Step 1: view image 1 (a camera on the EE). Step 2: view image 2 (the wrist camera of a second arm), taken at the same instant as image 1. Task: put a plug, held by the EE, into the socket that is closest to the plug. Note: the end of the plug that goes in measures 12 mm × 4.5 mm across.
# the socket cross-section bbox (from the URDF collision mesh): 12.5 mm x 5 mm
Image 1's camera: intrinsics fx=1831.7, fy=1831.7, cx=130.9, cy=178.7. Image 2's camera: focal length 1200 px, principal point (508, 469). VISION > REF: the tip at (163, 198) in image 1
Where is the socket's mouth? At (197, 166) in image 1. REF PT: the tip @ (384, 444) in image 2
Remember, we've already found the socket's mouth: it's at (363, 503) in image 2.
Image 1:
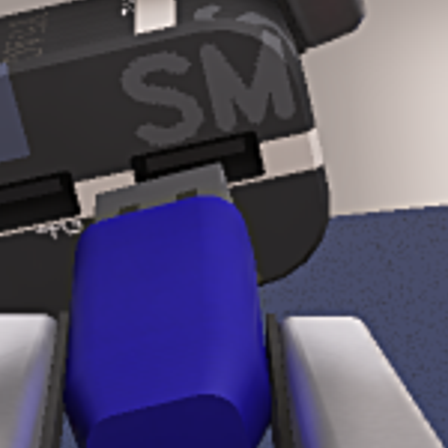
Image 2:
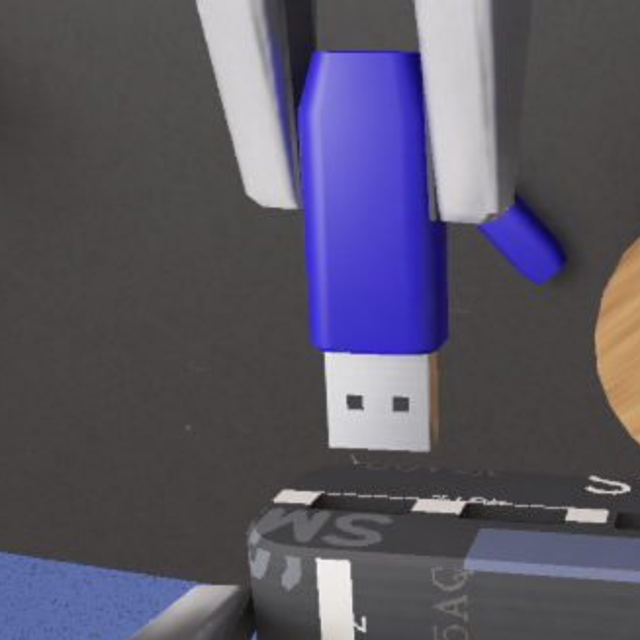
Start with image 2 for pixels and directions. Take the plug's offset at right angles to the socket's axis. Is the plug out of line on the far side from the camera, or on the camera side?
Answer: On the camera side, 1.8 mm.

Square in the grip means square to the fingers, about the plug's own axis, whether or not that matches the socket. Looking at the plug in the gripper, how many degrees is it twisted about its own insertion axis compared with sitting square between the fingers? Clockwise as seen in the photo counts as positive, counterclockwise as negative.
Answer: -16°

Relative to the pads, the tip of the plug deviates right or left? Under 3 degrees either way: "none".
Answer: none

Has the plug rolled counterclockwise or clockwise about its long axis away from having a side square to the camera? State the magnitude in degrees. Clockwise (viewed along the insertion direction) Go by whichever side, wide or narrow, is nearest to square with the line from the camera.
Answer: clockwise, 14 degrees
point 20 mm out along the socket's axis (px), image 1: (204, 256)
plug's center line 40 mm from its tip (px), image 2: (370, 82)
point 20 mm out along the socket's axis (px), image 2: (354, 340)
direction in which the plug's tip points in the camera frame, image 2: [0.00, 0.94, 0.34]
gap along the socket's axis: 7.9 mm
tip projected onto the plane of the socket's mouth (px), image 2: (387, 508)
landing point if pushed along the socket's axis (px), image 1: (162, 165)

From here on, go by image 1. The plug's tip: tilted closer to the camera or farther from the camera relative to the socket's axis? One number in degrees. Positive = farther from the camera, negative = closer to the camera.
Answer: -1
